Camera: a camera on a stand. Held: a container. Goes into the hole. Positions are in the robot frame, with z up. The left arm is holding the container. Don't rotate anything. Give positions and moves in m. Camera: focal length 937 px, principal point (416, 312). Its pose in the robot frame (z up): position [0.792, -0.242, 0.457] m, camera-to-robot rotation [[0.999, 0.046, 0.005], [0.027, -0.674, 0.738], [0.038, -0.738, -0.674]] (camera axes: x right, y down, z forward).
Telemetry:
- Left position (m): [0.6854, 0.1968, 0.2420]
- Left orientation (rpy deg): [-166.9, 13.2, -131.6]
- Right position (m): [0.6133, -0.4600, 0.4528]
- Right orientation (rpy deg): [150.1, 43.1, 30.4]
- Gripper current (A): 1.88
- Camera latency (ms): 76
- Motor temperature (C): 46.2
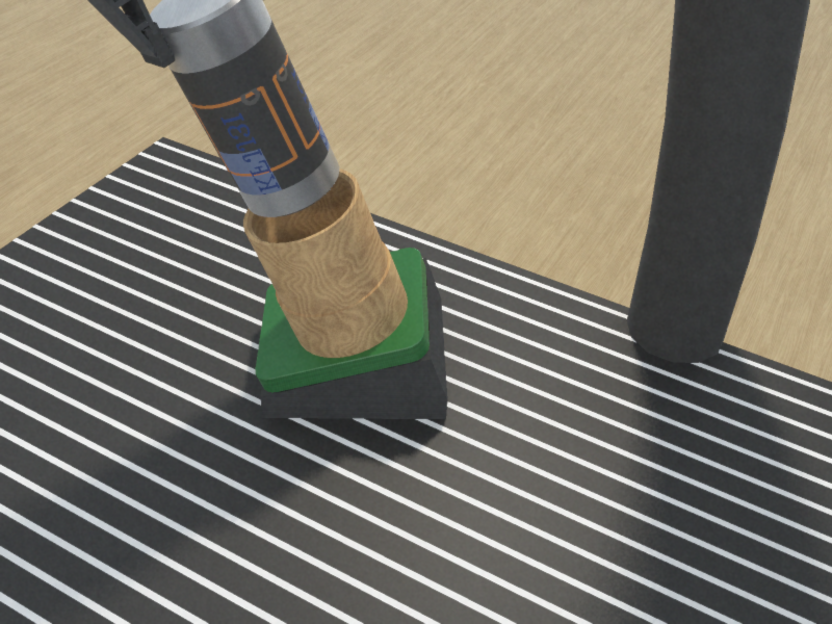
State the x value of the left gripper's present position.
0.6854
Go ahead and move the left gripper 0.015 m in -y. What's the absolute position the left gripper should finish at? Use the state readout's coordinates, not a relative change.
[0.6854, 0.1818, 0.2420]
